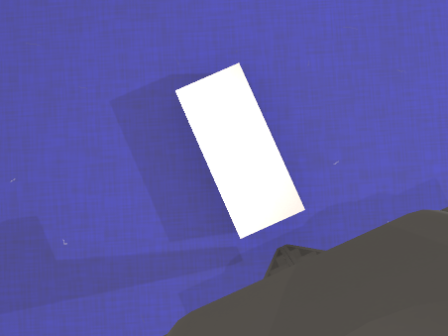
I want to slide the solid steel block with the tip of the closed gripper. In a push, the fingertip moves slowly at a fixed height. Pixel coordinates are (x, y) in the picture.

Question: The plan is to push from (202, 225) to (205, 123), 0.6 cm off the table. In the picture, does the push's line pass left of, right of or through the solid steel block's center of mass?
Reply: Left of it

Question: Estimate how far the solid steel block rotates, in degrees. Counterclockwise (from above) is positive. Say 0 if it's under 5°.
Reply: -12
